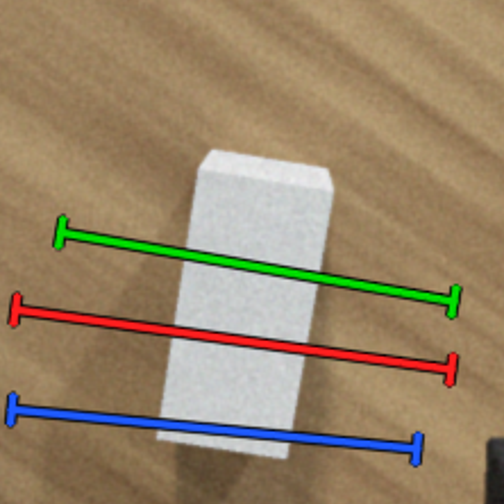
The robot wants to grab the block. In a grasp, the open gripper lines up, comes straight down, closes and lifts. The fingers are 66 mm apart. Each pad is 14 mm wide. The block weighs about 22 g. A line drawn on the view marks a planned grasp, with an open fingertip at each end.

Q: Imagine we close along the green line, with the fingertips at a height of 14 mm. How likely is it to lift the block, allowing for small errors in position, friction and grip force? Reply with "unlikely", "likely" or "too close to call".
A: likely
